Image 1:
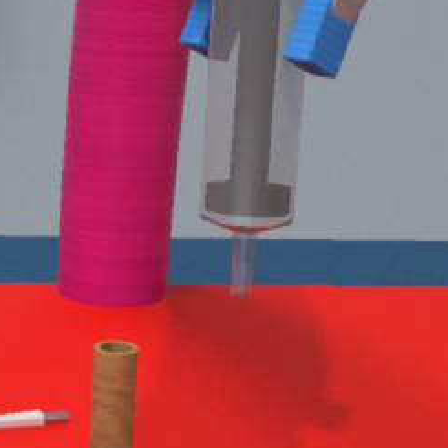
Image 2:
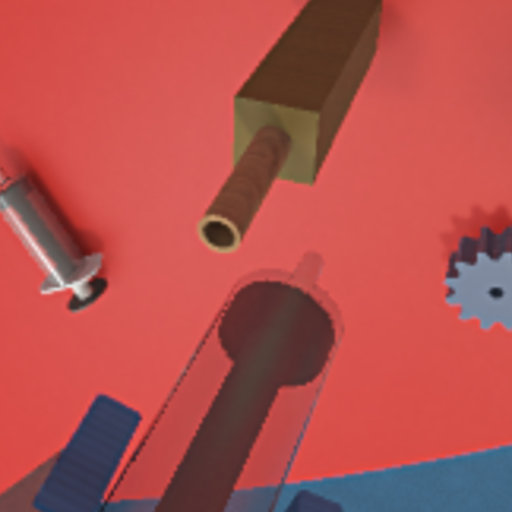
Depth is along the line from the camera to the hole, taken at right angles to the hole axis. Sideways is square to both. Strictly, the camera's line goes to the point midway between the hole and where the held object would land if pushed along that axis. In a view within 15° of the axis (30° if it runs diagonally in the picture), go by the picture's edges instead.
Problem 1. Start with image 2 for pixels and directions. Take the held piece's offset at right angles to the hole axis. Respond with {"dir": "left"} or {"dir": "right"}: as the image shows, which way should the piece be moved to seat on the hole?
{"dir": "left"}
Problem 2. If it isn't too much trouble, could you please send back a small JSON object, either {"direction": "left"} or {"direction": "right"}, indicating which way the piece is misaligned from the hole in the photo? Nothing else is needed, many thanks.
{"direction": "right"}
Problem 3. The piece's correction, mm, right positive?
-20.7 mm
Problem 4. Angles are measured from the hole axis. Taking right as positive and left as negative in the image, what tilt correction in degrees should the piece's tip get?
-3°
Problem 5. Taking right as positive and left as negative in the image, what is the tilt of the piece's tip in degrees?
3°
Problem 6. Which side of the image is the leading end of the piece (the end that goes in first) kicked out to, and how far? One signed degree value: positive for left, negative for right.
-3°
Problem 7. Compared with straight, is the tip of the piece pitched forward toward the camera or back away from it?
The tip is pitched back away from the camera.
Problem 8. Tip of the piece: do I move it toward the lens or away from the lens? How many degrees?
Toward the lens, 2°
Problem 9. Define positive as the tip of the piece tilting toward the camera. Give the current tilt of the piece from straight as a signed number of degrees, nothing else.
-2
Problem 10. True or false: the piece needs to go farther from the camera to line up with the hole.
True
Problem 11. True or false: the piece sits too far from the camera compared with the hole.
False
